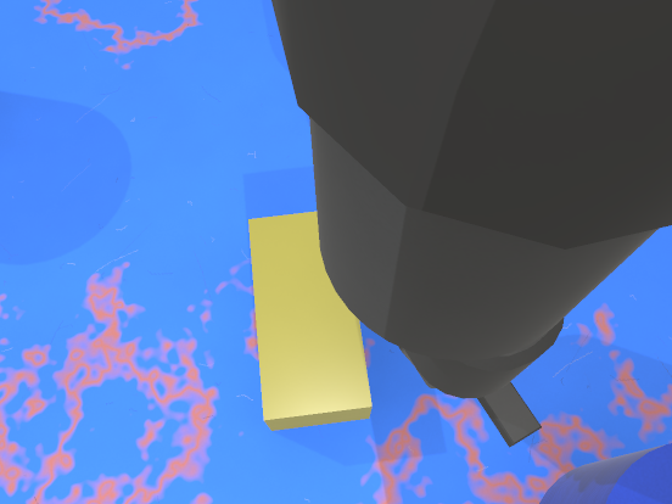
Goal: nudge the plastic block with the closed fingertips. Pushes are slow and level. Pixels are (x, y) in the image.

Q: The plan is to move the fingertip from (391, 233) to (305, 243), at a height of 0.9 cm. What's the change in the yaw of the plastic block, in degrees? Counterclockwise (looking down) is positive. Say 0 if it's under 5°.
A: 26
